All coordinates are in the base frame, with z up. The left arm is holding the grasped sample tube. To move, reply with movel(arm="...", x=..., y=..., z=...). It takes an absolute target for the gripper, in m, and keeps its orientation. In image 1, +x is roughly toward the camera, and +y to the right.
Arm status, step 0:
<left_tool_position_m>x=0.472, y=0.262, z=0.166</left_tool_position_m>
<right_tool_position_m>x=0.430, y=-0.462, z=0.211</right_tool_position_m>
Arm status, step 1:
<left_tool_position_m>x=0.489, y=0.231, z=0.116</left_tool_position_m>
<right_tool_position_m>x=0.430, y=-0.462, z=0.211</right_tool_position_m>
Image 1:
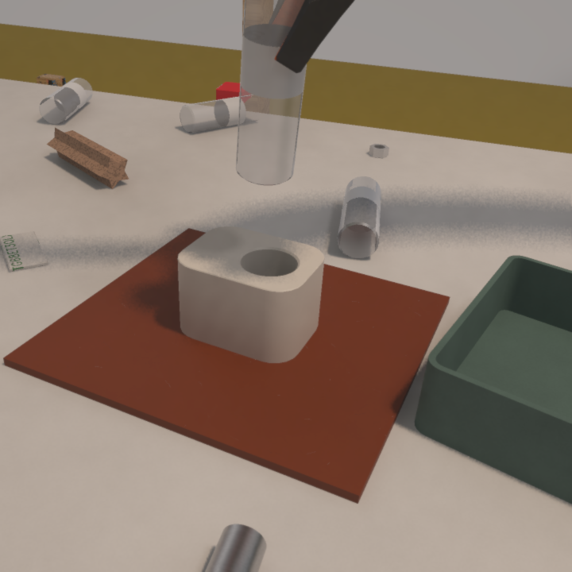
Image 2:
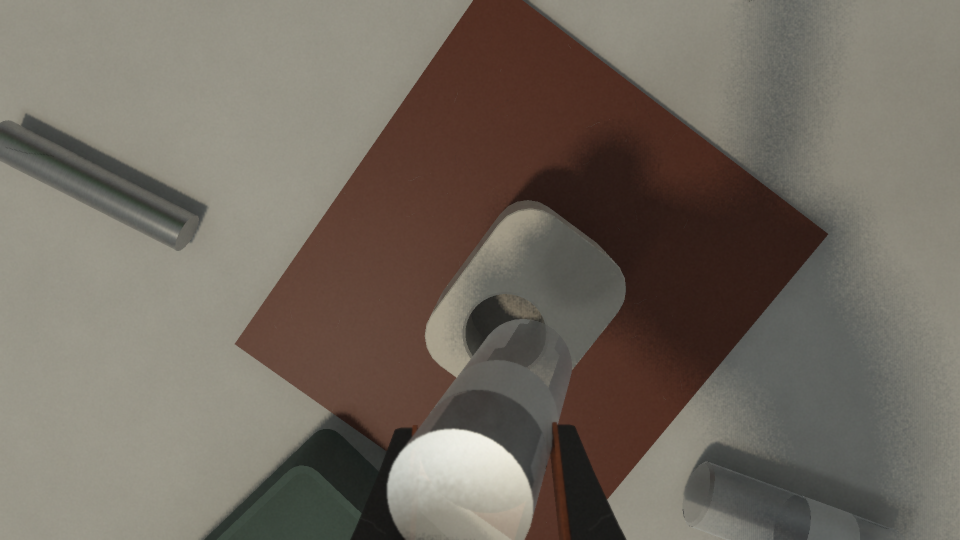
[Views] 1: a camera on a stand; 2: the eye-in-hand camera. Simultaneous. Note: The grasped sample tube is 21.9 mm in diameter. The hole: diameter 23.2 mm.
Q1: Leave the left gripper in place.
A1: movel(arm="left", x=0.489, y=0.231, z=0.116)
